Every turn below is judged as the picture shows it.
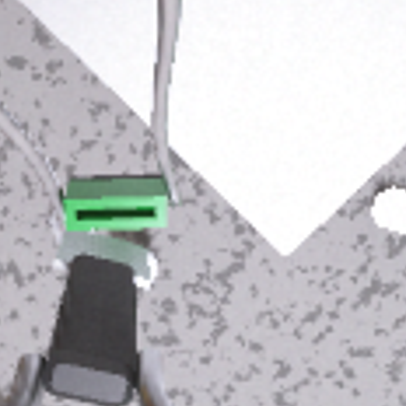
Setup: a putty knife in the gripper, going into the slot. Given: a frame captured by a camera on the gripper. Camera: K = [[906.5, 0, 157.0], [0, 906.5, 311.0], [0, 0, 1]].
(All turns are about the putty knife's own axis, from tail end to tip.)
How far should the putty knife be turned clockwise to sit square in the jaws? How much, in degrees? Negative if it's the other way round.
-16
